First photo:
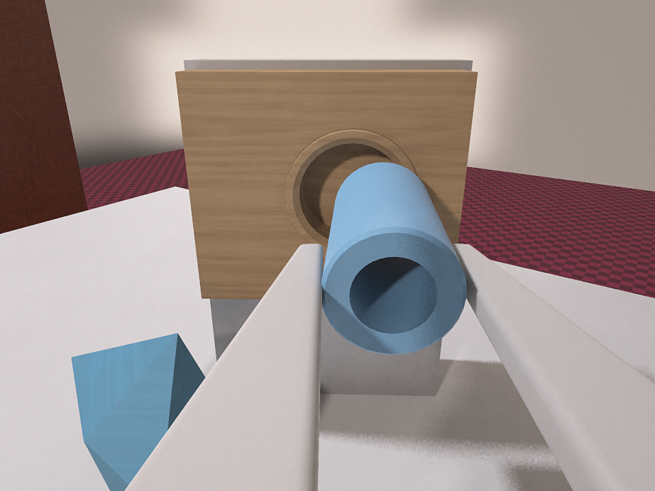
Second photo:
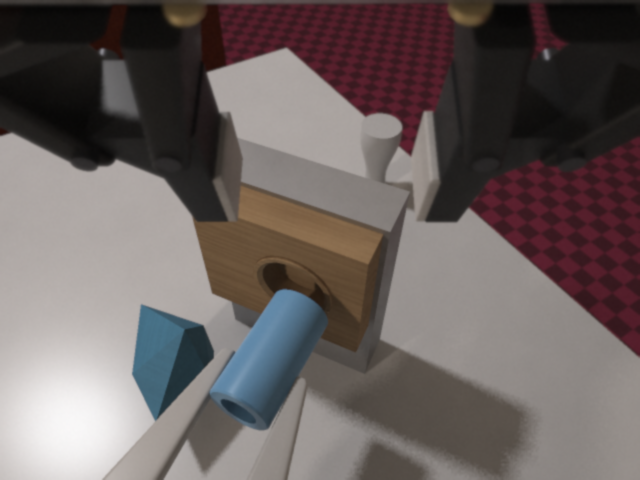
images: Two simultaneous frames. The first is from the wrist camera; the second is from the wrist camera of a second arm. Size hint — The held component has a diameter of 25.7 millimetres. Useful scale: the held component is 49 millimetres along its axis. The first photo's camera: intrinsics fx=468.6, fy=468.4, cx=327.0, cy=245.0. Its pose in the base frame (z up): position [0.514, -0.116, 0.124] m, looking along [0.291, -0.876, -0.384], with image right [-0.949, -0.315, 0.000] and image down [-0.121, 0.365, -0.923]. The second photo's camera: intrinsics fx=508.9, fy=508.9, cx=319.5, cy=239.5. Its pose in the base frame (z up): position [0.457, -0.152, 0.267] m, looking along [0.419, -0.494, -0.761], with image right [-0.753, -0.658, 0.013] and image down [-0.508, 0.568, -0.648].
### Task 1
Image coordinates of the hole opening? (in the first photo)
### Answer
[351, 197]

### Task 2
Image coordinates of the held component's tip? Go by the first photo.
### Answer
[381, 209]

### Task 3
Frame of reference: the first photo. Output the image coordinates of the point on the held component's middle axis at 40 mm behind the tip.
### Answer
[390, 274]

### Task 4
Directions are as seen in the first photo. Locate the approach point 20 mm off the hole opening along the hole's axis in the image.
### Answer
[353, 221]

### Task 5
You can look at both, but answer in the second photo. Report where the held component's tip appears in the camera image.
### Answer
[300, 310]

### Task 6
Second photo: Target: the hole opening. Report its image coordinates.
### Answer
[291, 289]

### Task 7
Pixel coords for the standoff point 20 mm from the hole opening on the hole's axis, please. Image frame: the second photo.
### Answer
[269, 326]

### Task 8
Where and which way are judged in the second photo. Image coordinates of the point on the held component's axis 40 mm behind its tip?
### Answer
[250, 391]

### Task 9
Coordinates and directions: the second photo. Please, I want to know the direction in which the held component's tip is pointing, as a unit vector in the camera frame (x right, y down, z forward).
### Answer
[0.45, -0.68, 0.58]

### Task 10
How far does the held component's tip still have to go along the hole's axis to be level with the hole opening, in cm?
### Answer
0.72 cm

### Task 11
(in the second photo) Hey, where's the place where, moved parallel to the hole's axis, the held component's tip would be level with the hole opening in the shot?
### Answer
[308, 297]

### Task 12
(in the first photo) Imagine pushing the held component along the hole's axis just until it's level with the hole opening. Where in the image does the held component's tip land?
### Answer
[379, 201]

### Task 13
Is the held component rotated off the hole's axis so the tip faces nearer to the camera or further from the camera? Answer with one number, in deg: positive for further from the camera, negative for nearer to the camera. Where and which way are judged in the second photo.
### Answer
-1

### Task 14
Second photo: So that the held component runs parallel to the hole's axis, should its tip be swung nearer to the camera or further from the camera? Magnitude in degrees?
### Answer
further, 1°

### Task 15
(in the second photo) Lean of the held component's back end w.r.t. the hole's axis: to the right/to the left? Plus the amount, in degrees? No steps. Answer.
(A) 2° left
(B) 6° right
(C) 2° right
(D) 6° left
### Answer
A
